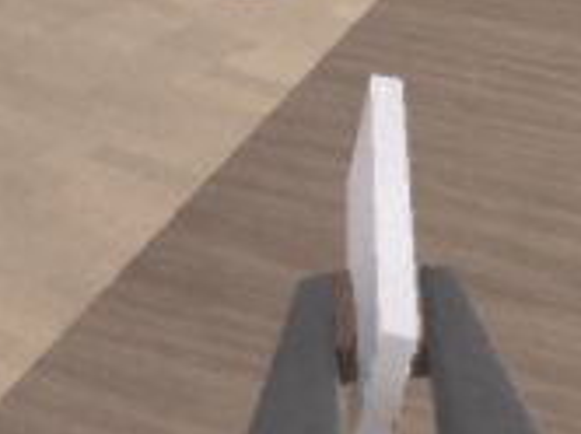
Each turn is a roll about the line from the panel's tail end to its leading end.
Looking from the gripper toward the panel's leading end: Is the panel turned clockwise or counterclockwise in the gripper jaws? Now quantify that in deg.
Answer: 15 degrees clockwise

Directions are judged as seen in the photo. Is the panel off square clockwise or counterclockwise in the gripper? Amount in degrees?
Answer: 15 degrees clockwise

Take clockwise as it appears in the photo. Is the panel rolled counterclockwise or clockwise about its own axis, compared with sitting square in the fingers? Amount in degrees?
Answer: 15 degrees clockwise
